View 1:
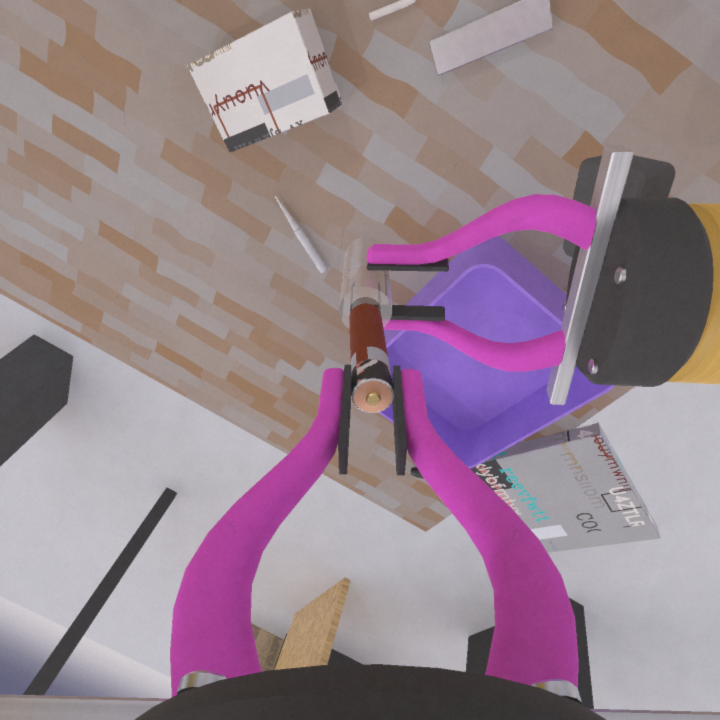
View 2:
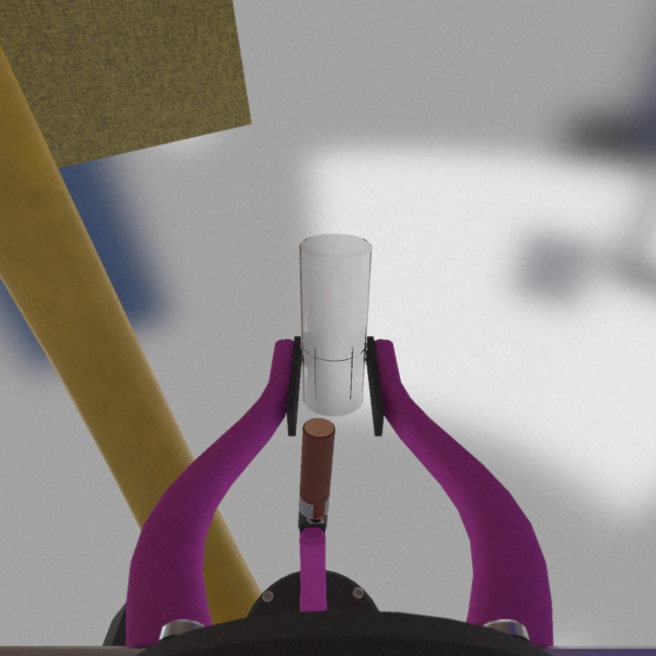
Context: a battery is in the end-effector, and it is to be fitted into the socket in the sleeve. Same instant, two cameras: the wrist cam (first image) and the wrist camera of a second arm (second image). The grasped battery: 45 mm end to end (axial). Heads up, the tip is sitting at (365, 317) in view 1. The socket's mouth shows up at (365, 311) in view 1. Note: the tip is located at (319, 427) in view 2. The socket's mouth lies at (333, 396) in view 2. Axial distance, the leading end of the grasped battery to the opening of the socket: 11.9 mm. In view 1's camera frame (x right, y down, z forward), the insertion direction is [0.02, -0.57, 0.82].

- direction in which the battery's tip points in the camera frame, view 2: [0.06, -0.90, -0.42]
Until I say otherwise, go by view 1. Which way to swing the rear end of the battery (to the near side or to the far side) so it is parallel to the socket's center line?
far side
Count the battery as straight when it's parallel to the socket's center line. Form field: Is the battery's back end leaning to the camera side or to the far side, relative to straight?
The back end leans 3° to the camera side.
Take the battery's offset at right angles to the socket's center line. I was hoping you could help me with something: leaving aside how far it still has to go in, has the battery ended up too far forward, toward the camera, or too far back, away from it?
forward
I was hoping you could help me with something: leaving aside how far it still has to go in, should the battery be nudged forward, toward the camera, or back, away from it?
back
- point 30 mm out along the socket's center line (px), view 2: (331, 468)
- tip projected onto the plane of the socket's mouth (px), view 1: (365, 300)
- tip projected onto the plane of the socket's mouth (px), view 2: (319, 397)
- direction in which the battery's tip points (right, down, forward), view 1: [-0.03, -0.52, 0.85]
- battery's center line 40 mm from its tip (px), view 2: (312, 517)
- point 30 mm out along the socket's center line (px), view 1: (364, 360)
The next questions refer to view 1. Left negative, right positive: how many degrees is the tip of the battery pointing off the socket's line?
-3°
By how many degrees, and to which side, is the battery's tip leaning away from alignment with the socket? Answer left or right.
3 degrees, left
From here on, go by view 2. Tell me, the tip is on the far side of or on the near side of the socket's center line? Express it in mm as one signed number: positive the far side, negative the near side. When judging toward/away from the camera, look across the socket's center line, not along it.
-0.2
